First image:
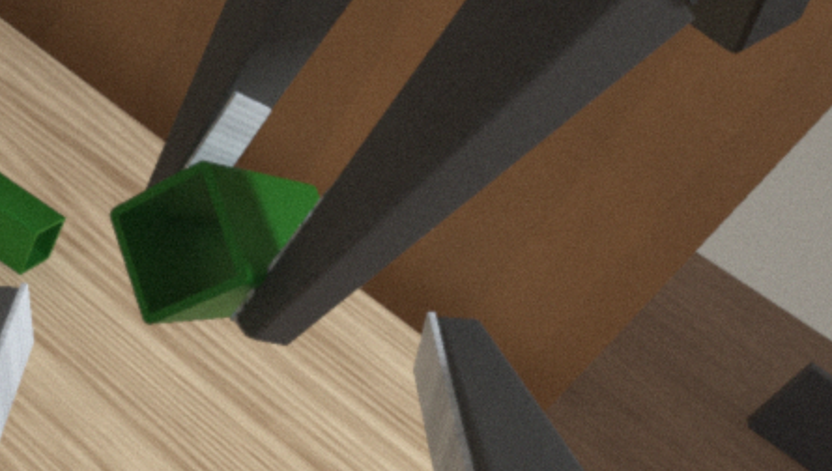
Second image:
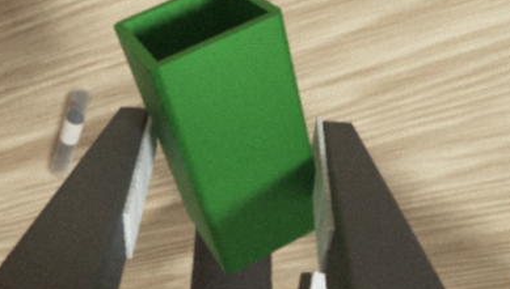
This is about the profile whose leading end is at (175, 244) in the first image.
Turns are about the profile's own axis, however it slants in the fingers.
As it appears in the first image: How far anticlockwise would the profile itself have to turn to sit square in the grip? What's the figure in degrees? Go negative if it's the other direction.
28
